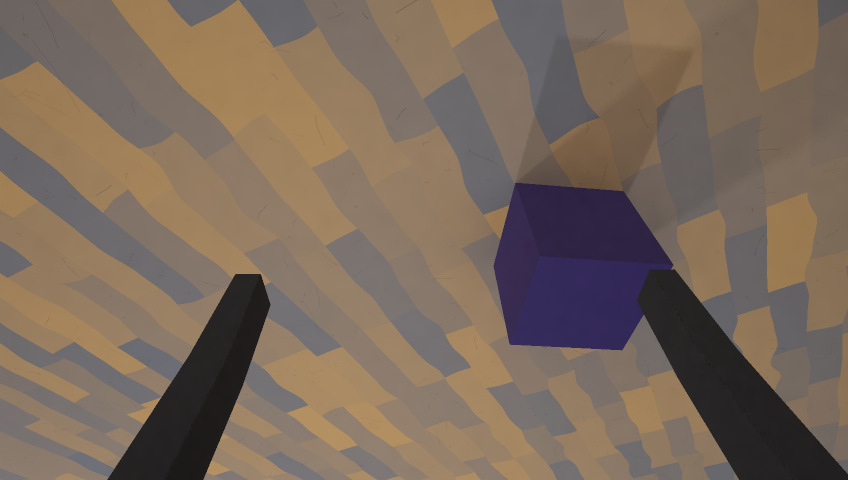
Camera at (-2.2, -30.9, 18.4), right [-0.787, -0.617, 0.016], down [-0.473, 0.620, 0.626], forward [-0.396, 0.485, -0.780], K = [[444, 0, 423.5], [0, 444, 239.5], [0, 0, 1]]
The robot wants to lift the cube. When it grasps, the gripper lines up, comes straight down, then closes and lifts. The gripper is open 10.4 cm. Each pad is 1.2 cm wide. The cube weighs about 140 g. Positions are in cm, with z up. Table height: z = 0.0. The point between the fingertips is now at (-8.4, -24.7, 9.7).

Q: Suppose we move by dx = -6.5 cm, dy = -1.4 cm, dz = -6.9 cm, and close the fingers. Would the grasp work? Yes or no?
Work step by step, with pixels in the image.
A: Open fingertips: (459, 223) and (694, 221)
Their height above the table: 2.7 cm
Way in: clear.
The fingers overlap it by 2.7 cm from their tips.
Width at the pads: 5.4 cm
Once gripped, the pads press on it head-on.
Weight: about 140 g
Center of mass: (568, 265), 2.6 cm horizontally from the middle of where it's gripped
The pads can hold that.
Answer: Yes
